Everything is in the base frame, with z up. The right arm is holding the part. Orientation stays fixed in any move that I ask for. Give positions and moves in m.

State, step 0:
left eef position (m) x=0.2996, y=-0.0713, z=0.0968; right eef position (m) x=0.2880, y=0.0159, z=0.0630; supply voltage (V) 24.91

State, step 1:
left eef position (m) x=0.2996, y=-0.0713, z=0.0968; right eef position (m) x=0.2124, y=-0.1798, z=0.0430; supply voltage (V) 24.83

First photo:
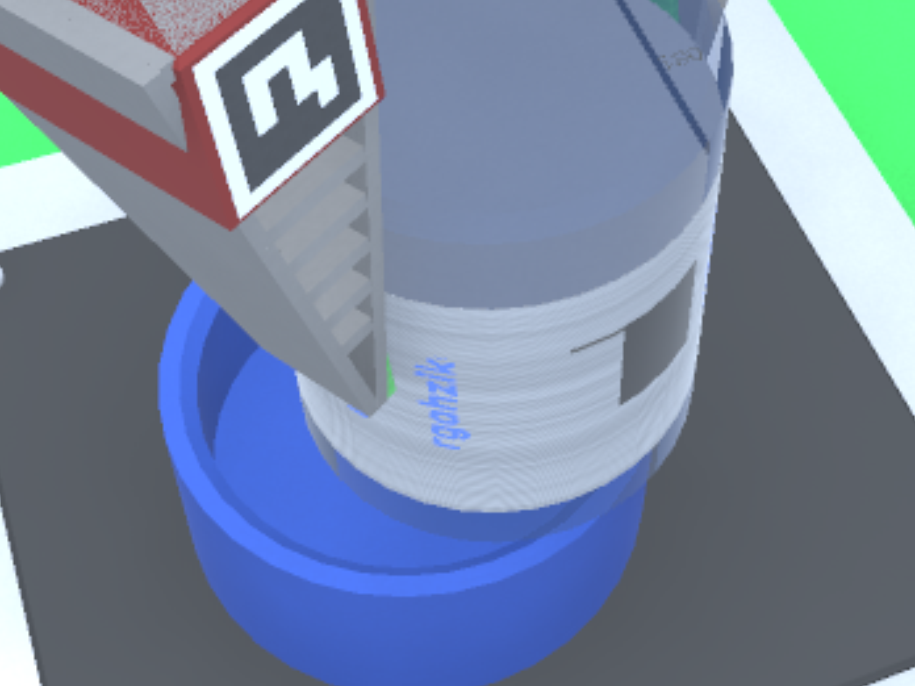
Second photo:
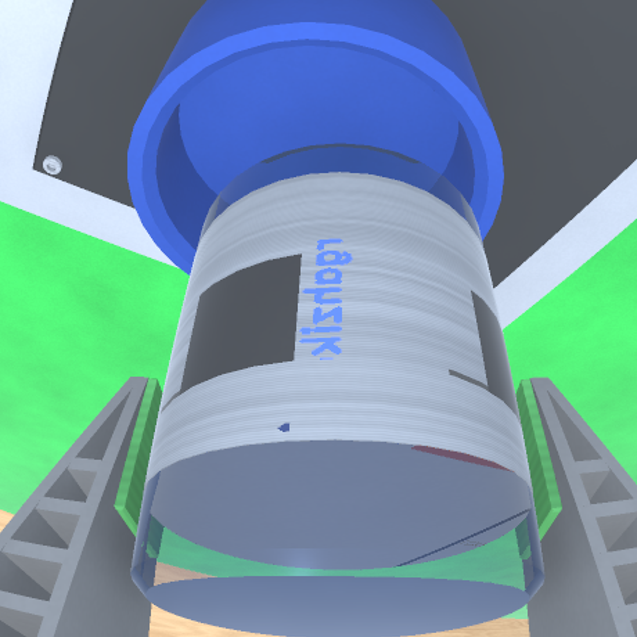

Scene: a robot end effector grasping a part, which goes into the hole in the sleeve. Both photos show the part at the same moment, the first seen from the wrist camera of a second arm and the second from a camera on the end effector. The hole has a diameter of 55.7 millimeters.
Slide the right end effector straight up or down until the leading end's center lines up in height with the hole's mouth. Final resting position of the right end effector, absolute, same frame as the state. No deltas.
x=0.2124, y=-0.1798, z=0.0404
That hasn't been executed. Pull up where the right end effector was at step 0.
x=0.2880, y=0.0159, z=0.0630
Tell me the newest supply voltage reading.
24.83 V
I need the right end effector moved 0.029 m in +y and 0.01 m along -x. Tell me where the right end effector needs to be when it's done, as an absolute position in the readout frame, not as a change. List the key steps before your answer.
Now at x=0.2124, y=-0.1798, z=0.0430
Move by x=-0.0100, y=0.0290, z=0.0000
x: 0.2124 - 0.0100 = 0.2024
y: -0.1798 + 0.0290 = -0.1508
z: 0.0430 + 0.0000 = 0.0430
Final answer: x=0.2024, y=-0.1508, z=0.0430
